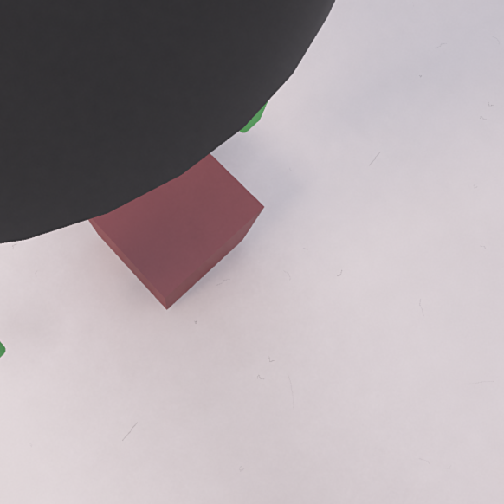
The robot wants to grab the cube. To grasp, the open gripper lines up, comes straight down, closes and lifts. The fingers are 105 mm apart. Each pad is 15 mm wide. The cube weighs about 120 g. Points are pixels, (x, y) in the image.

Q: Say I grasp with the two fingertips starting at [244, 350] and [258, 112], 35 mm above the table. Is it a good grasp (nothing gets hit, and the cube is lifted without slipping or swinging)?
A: No.
